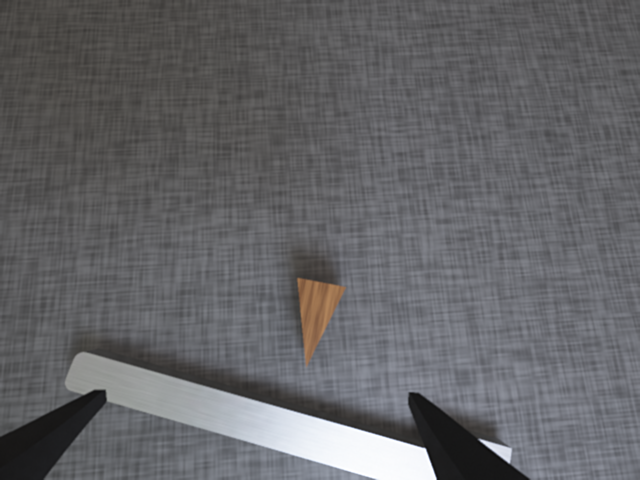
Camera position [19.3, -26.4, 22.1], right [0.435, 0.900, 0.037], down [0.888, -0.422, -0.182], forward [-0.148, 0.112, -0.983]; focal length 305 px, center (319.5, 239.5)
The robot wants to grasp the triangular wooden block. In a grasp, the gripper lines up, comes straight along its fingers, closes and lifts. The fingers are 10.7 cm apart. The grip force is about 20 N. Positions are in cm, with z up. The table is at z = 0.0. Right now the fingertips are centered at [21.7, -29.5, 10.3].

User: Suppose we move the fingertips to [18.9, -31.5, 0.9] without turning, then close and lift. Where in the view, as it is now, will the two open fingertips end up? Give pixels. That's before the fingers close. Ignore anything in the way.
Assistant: [155, 323] and [317, 325]

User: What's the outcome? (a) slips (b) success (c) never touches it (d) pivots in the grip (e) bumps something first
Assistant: e
